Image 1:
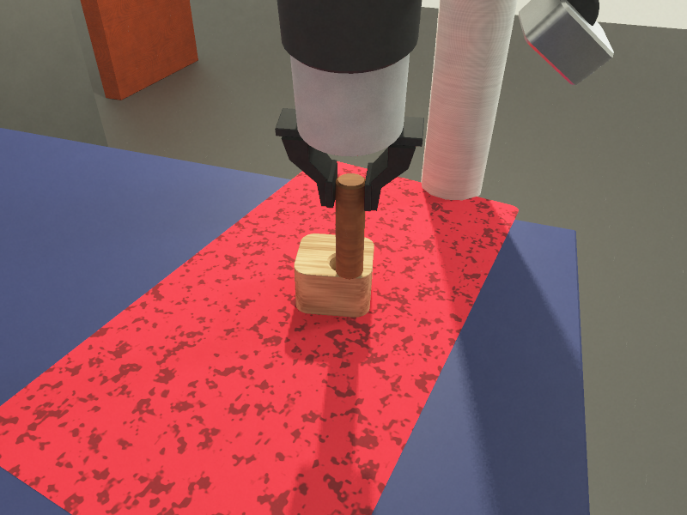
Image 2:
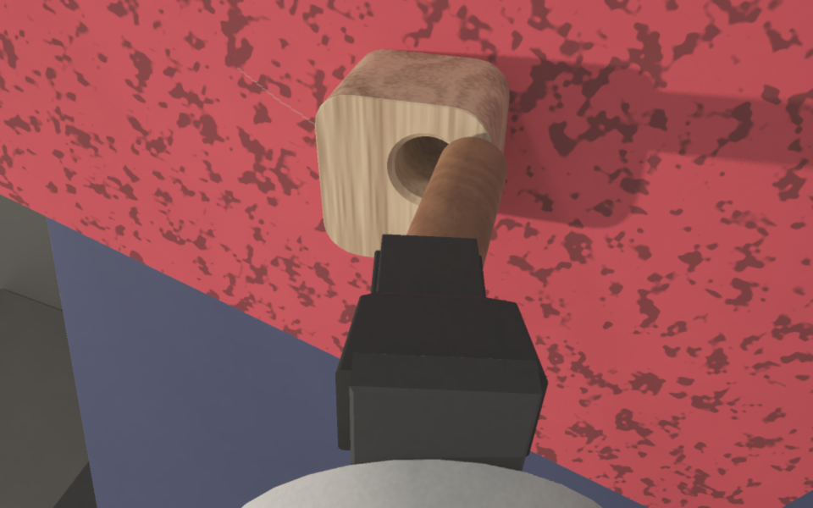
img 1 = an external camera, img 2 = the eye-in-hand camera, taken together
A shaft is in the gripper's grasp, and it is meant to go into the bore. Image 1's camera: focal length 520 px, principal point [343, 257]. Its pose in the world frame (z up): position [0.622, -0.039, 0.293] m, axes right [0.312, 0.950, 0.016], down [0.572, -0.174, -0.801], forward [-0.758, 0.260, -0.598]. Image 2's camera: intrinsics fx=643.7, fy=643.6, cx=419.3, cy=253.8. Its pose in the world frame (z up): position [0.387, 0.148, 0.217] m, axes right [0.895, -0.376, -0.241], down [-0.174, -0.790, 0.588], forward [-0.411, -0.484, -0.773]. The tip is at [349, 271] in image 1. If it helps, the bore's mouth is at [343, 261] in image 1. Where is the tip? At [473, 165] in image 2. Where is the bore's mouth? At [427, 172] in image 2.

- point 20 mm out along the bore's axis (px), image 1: [344, 241]
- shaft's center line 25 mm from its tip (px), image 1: [349, 245]
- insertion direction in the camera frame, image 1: [-0.02, 0.80, 0.60]
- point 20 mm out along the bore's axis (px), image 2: [412, 204]
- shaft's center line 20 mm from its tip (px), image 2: [462, 199]
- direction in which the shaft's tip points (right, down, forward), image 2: [0.23, -0.59, 0.77]
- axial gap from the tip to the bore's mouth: 1.8 mm
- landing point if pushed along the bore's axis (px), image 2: [474, 162]
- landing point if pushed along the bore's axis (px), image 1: [349, 273]

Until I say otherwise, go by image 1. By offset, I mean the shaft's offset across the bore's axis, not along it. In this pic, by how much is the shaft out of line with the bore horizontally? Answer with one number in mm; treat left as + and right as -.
-4.5 mm

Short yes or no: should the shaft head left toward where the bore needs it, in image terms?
Yes

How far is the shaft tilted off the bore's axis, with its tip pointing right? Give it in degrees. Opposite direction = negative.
0

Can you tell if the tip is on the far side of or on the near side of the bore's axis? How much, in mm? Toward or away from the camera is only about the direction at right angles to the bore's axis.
15.3 mm to the near side

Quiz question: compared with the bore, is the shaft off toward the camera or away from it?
Toward it
